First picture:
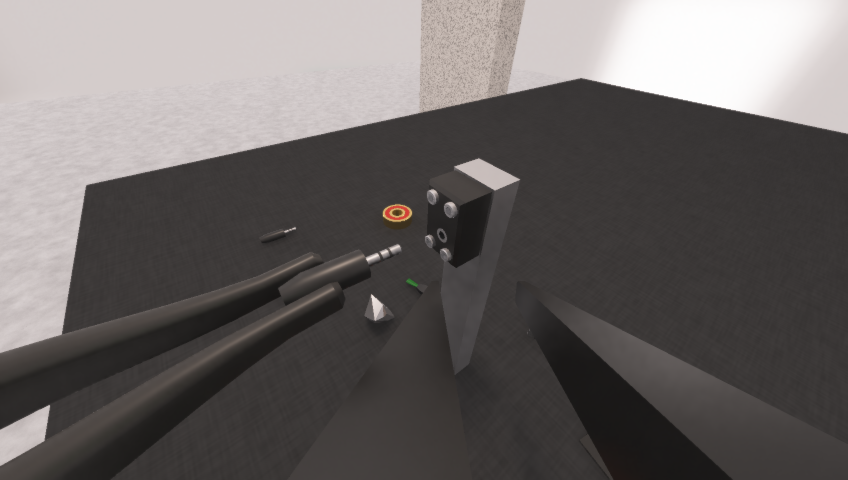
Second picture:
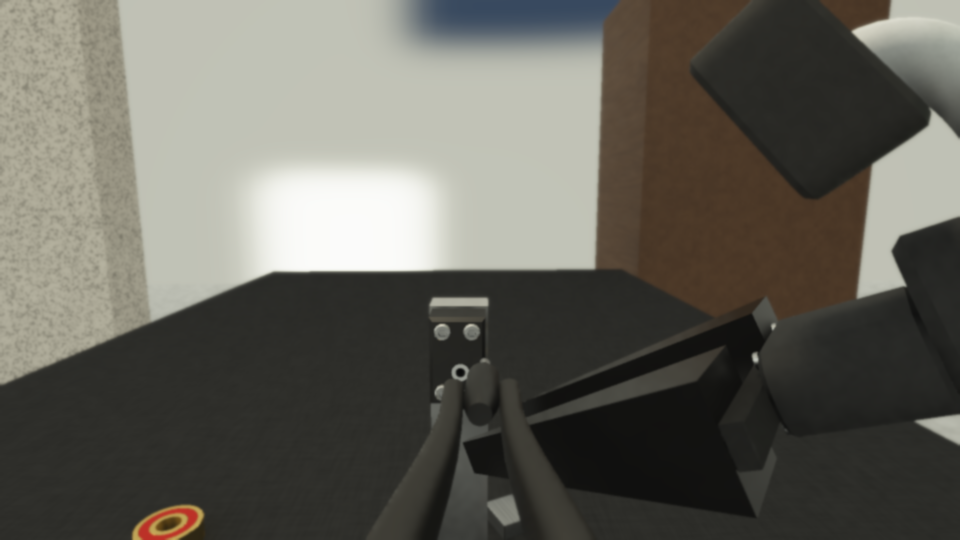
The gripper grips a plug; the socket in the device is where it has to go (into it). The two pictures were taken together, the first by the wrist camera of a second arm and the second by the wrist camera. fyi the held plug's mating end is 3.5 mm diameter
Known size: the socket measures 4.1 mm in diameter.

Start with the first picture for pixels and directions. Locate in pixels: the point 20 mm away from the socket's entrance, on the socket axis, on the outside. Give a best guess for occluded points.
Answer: [405, 252]
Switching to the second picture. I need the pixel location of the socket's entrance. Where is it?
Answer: [460, 372]
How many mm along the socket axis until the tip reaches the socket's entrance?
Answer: 28.3 mm
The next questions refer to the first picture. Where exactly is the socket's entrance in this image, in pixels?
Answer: [441, 235]
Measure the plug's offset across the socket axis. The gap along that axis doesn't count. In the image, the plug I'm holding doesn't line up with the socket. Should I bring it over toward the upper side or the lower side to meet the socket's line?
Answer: lower
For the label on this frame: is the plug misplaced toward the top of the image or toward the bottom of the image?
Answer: Top
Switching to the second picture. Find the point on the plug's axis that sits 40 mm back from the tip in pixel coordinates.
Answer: [479, 414]
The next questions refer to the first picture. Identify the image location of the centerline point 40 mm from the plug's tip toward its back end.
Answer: [282, 298]
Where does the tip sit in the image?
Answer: [400, 248]
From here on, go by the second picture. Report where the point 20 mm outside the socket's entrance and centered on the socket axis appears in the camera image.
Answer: [458, 392]
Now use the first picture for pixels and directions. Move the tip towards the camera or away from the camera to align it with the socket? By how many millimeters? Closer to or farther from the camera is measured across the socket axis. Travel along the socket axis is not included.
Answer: Away, 16.8 mm
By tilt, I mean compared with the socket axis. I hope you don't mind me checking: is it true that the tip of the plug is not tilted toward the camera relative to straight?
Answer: No
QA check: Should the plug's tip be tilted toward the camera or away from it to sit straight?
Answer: The tip should be tilted 2° away from the camera.
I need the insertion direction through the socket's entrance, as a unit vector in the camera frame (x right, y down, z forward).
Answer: [0.80, -0.37, 0.47]
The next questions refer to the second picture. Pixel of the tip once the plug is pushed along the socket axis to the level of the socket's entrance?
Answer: [484, 338]
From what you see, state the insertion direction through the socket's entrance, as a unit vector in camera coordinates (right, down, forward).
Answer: [0.00, -0.15, 0.99]
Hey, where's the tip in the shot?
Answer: [484, 362]
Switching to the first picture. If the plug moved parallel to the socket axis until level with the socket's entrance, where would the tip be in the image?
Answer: [459, 220]
